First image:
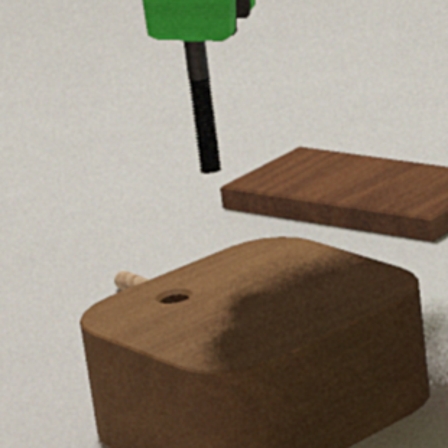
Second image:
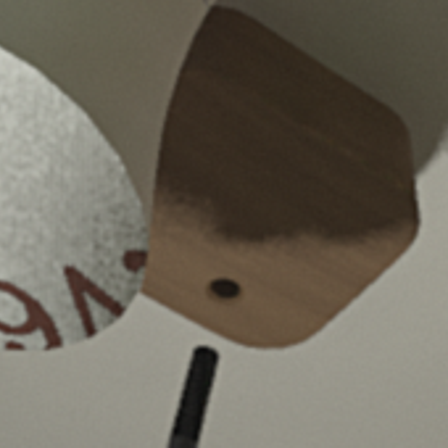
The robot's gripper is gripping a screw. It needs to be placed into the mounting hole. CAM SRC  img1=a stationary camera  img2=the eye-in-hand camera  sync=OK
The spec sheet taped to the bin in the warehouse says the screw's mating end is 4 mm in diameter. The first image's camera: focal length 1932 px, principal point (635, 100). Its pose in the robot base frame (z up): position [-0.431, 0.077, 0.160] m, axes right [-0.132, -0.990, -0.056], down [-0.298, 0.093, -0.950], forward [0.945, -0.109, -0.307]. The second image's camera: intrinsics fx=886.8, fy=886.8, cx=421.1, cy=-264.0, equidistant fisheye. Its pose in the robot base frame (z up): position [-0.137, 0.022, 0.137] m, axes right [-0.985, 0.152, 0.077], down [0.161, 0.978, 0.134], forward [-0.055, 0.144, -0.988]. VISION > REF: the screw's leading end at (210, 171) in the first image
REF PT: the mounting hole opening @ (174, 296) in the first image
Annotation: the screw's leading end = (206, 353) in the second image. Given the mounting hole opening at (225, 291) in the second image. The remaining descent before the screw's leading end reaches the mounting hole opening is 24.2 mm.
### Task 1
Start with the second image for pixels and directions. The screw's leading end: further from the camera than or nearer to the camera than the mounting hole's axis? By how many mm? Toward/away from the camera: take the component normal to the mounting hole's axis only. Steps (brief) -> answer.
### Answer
The second image: leading end at (206, 353), mounting hole at (225, 291)
The first image: leading end at (210, 171), mounting hole at (174, 296)
Let g be the gap along the axis, d the offset away from the second image's camera, and s the offset to the right in the second image
s ≈ -1.3 mm
In the second image it looks 9.7 mm out along the axis: 0.7 g + 0.72 d = 9.7
In the first image it looks 9.3 mm across the axis (right is positive): -0.87 d - 0.5 s = 9.3
Solving: g = 24.1 mm, d = -9.9 mm
=> Nearer, 9.9 mm
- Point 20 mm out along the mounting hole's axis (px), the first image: (159, 194)
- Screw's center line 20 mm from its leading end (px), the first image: (197, 62)
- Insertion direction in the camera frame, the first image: [0.06, 0.95, 0.31]
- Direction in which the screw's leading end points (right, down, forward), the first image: [0.07, 0.97, 0.24]
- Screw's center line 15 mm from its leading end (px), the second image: (186, 431)
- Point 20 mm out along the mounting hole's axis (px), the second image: (211, 375)
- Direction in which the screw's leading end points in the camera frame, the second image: [-0.01, -0.15, 0.99]
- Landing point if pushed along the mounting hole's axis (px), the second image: (224, 248)
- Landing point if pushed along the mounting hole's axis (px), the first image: (227, 296)
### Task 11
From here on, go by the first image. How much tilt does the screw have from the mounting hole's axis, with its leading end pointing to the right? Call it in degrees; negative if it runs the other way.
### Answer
0
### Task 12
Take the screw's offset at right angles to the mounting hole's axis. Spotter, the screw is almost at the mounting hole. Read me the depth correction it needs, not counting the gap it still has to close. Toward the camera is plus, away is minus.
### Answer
-3.7 mm
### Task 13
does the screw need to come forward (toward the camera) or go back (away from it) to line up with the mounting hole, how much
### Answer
back, 3.7 mm
